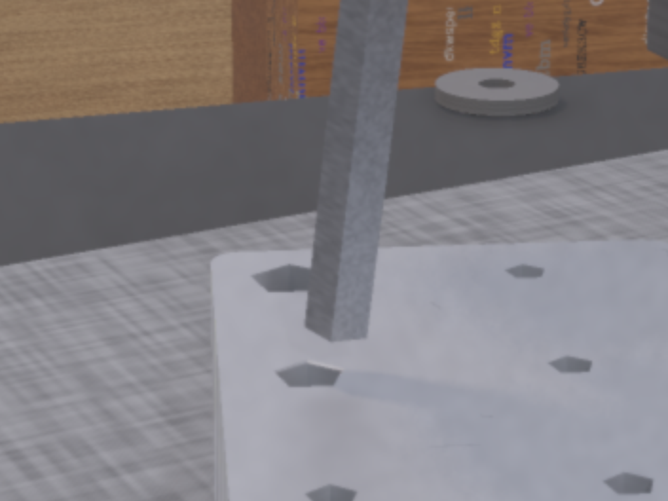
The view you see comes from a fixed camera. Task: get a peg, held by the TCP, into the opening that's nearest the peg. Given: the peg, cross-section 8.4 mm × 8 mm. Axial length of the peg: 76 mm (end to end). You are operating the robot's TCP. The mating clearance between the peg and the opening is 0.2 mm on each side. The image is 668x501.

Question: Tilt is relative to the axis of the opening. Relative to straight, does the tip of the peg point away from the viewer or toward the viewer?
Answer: away
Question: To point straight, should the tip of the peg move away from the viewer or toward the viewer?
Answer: toward
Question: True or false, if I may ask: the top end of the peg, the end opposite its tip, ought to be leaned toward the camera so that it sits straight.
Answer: False
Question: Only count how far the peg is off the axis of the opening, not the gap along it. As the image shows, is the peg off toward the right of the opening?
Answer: Yes
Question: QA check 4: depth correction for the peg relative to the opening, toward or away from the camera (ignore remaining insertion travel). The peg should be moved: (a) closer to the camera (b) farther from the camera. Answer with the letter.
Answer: b
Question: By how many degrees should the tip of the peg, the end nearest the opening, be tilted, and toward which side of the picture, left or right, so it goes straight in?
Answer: 6° to the right
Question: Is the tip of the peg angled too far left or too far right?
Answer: Too far left
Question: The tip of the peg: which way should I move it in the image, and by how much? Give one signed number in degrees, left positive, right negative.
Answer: -6°
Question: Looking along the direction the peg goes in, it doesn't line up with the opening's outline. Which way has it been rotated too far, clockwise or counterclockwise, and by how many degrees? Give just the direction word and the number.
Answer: counterclockwise 20
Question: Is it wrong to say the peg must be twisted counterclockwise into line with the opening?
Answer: Yes
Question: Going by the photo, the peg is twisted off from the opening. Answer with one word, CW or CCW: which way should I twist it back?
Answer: CW
